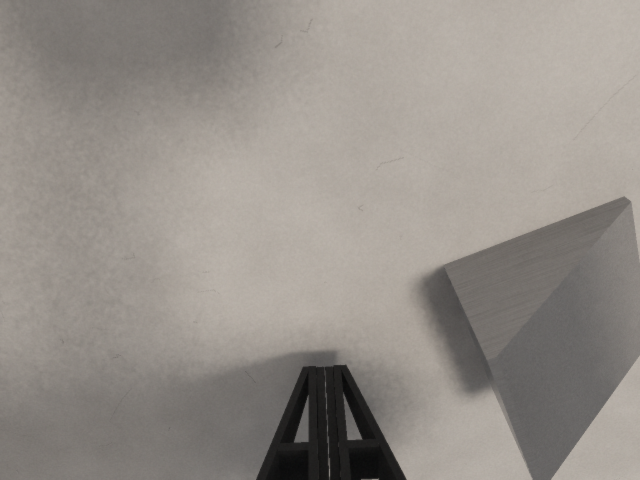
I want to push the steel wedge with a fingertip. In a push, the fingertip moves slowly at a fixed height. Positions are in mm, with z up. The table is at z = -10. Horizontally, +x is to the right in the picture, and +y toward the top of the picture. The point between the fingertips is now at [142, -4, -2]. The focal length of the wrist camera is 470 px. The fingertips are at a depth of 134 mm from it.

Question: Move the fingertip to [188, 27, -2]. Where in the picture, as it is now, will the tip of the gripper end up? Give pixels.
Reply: [506, 282]

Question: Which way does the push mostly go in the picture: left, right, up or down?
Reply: right

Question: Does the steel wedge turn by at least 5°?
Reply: Yes
